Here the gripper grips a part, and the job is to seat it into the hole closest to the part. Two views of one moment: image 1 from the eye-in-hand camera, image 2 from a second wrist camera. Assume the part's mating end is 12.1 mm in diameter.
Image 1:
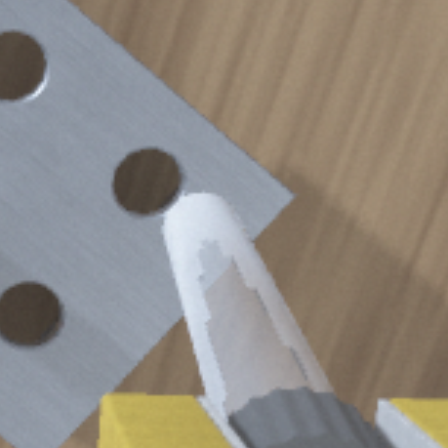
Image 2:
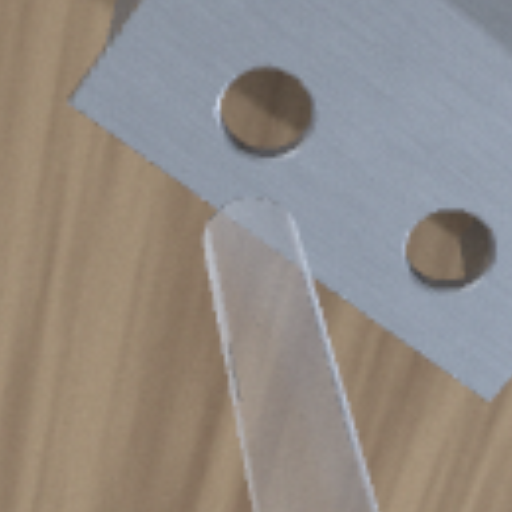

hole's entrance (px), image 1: (148, 183)
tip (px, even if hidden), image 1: (200, 227)
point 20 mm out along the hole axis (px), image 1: (169, 204)
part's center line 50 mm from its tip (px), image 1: (236, 317)
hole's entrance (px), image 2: (265, 115)
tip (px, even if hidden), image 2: (250, 237)
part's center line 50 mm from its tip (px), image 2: (300, 448)
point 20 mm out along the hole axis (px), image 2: (263, 173)
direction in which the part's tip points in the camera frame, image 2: [-0.15, -0.61, 0.78]
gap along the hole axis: 38.8 mm
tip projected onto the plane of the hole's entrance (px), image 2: (256, 116)
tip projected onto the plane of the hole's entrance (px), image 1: (155, 182)
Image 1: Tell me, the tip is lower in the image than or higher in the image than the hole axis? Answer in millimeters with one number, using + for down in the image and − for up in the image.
-0.2
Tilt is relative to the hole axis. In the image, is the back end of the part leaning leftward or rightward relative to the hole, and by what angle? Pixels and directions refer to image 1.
Leftward, 7°
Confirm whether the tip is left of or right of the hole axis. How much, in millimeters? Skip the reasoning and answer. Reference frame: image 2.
left, 1.3 mm
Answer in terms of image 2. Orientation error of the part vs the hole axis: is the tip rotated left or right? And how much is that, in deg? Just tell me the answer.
left, 7°
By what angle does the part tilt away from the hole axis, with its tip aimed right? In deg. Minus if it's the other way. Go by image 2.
-7
